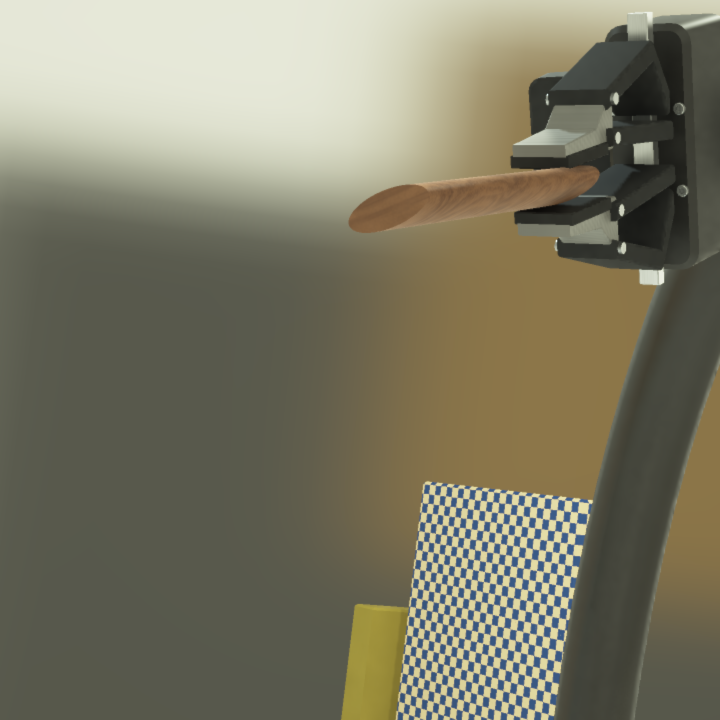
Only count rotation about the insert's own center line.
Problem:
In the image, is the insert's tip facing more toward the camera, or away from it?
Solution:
Toward

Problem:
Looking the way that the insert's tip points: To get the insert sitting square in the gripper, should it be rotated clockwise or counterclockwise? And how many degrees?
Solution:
Counterclockwise, 20°
